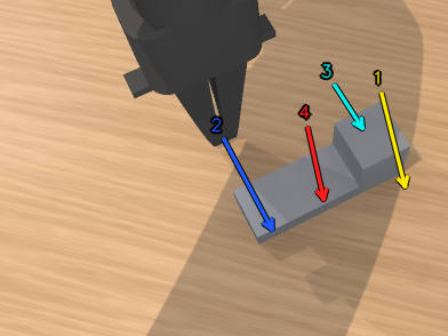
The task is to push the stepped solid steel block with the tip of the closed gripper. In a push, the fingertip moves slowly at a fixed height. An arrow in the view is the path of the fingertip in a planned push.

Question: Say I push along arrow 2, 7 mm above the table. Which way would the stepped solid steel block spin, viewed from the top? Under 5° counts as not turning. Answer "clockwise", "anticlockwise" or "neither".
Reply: anticlockwise
